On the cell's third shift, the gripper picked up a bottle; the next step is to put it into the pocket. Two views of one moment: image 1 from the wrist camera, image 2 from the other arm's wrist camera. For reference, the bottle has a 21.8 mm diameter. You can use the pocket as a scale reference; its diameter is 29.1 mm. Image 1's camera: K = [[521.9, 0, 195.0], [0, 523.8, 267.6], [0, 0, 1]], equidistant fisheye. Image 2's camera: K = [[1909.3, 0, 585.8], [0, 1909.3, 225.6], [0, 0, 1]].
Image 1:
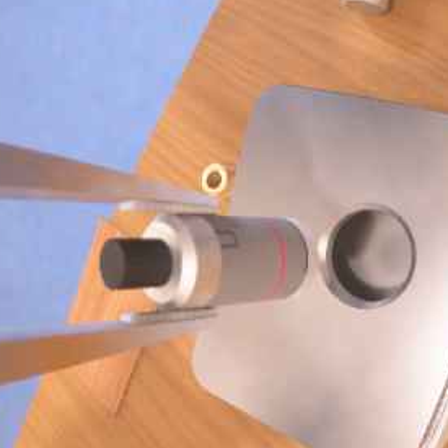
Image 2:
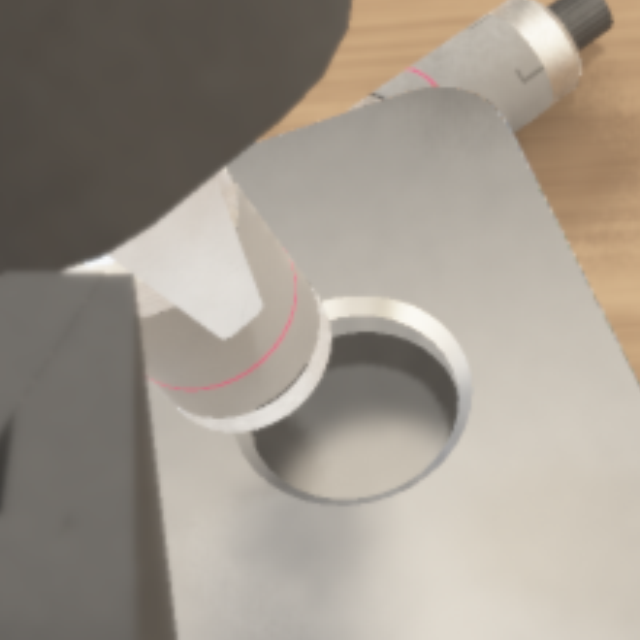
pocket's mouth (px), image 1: [365, 255]
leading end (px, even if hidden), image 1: [293, 258]
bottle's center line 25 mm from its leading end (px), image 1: [226, 260]
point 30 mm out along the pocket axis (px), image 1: [323, 255]
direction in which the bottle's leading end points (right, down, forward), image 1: [0.78, -0.04, 0.62]
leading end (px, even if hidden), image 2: [251, 354]
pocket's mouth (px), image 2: [351, 397]
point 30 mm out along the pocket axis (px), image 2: [320, 274]
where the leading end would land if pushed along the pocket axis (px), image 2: [282, 451]
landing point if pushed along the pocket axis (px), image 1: [330, 257]

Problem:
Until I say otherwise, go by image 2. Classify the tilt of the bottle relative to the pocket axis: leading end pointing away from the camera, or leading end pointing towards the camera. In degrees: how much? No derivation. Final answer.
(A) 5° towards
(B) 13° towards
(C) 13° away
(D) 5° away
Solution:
D

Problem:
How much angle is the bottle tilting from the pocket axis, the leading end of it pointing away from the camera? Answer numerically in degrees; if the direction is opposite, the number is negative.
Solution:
5

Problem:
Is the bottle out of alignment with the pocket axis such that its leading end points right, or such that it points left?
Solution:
right

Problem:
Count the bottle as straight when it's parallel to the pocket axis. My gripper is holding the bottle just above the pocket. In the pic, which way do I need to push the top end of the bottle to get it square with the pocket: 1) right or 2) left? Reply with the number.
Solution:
1

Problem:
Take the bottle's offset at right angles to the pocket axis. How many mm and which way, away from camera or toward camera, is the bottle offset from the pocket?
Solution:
5 mm toward the camera.

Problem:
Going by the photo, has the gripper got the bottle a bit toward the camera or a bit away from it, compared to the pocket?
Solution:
A bit toward the camera, 5 mm.

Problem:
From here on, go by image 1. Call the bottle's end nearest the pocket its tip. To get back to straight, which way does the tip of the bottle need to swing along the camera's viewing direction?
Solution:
Away from the camera

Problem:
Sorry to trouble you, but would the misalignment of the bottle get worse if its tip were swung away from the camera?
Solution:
No
